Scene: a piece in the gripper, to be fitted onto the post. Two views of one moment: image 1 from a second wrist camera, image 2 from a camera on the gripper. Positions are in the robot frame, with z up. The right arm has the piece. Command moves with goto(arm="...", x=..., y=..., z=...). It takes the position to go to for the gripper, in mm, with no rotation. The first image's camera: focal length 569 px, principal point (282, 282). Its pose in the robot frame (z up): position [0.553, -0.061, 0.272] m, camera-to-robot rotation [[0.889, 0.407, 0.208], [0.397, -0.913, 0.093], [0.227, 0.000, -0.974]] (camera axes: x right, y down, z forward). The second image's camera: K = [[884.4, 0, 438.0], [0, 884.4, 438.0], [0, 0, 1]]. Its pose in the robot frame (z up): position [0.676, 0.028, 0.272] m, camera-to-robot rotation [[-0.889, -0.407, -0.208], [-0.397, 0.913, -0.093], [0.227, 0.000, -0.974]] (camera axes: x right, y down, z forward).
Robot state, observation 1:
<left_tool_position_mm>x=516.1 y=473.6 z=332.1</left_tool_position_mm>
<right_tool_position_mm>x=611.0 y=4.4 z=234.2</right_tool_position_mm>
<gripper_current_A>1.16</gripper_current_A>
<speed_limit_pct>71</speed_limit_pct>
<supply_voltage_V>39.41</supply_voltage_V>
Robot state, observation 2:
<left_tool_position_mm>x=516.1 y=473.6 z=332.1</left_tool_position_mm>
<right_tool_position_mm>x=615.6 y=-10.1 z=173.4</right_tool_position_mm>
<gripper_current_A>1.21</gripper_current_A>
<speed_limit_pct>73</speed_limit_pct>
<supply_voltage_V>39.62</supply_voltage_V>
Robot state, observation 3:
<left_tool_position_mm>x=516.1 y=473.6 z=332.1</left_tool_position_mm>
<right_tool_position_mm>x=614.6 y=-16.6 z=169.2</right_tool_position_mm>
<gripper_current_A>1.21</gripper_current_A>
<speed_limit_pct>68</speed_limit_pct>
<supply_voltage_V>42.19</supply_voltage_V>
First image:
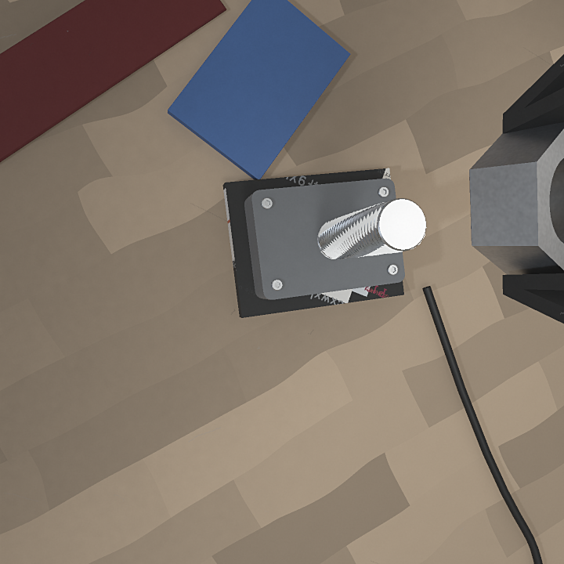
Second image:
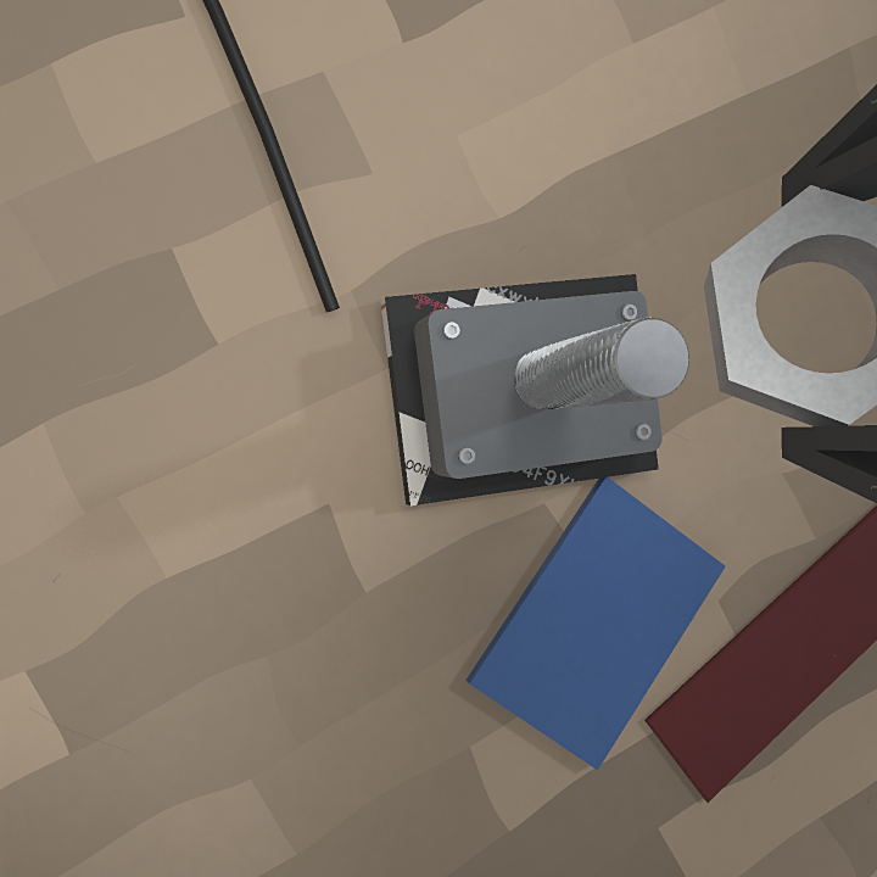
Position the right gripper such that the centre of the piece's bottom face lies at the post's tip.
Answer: goto(arm="right", x=613.7, y=-16.5, z=122.1)

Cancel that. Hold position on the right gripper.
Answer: goto(arm="right", x=614.6, y=-16.6, z=169.2)
